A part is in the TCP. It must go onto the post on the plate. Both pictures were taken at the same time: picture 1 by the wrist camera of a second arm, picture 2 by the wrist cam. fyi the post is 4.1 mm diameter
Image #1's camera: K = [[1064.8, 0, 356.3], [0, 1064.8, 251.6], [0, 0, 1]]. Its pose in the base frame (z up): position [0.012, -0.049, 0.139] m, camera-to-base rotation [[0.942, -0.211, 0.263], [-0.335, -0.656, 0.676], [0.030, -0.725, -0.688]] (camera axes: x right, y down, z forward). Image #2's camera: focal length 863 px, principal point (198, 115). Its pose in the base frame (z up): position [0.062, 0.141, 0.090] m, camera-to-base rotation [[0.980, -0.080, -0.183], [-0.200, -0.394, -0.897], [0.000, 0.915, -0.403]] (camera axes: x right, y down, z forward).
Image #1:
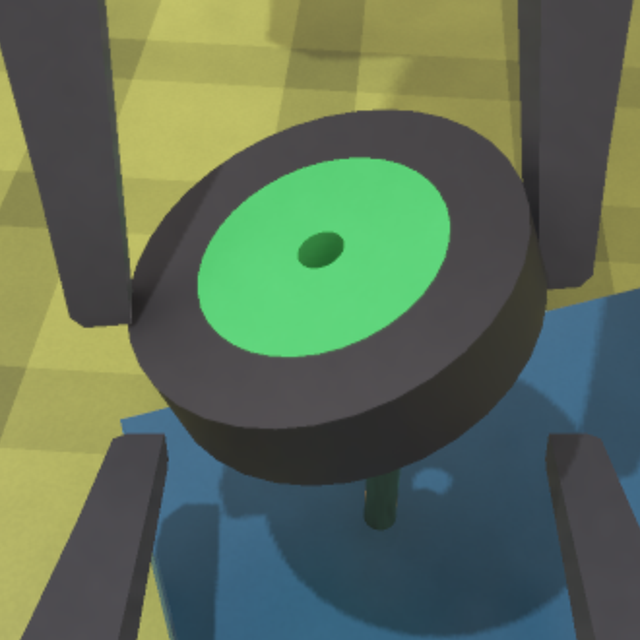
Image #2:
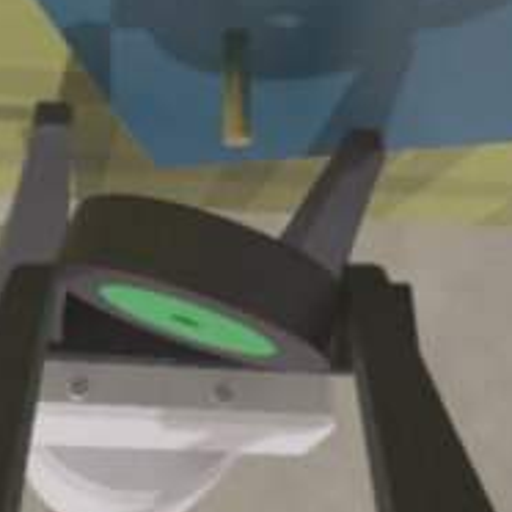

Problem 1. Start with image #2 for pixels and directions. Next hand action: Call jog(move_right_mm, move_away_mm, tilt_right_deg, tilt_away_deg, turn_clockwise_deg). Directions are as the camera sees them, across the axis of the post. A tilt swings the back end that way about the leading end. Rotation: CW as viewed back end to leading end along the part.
jog(4.4, 1.3, 19, 1, 0)
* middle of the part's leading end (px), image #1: (351, 315)
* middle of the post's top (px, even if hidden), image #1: (387, 426)
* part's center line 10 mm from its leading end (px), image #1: (321, 251)
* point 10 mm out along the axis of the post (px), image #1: (391, 369)
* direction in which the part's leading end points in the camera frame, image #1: [0.29, 0.66, 0.69]
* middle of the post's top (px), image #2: (237, 141)
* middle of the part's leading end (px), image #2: (209, 253)
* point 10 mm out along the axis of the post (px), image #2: (239, 203)
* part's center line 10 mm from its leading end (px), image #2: (187, 319)
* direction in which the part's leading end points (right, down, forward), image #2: [0.32, -0.87, 0.38]
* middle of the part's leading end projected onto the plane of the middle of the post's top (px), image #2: (209, 138)
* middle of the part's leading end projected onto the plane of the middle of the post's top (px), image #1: (347, 421)

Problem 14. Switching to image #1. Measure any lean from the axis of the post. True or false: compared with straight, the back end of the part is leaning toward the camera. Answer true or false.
true

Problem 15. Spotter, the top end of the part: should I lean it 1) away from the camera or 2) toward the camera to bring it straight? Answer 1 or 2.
1
